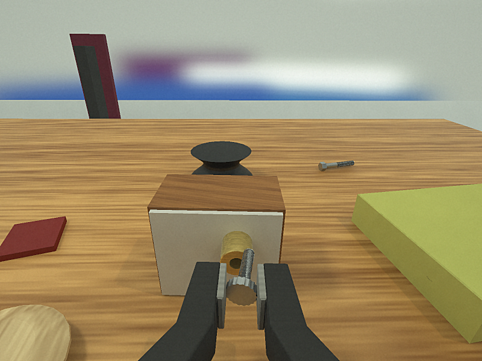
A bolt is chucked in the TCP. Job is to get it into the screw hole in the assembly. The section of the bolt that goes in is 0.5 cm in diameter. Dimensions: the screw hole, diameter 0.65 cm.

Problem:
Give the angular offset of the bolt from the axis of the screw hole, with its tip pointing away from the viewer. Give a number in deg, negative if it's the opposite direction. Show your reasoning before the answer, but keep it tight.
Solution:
If it were straight, the bolt would be seen about 41° from end-on
It's seen about 45° from end-on
Its tail end leans 45 - 41 = 4° away from the viewer, so its tip points toward the viewer
Answer: -4
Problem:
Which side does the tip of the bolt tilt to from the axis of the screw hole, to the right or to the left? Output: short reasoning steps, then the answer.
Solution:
Tip at x=249, y=252
20 mm back along its center line: x=241, y=291
If it were straight, that would be at x=250, y=289
The difference has a component of 8.5 px to the left
At about 2.71 px/mm, that's 8.5 / 2.71 = 3.1 mm
Its tail end leans asin(3.1 / 20) = 9° that way, so its tip points to the right
Answer: right
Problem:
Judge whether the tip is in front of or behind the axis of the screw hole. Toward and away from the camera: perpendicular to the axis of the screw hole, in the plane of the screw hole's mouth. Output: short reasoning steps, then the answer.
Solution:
Tip at x=249, y=252, screw hole at x=236, y=263
Gap along the axis ≈ 0.5 mm
Pushed straight in, it lands at x=249, y=251
Its miss has a component of 12.1 px toward the viewer
Scale that way ≈ 1.74 px/mm
Offset = 12.1 / 1.74 = 7.0 mm
Answer: in front
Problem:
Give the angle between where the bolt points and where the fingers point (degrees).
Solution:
10
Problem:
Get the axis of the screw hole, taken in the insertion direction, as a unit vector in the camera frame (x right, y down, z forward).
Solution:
[0.03, -0.44, 0.90]
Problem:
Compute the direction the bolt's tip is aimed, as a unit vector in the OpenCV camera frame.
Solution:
[0.18, -0.49, 0.86]
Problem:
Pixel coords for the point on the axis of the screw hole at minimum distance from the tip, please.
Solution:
x=236, y=264
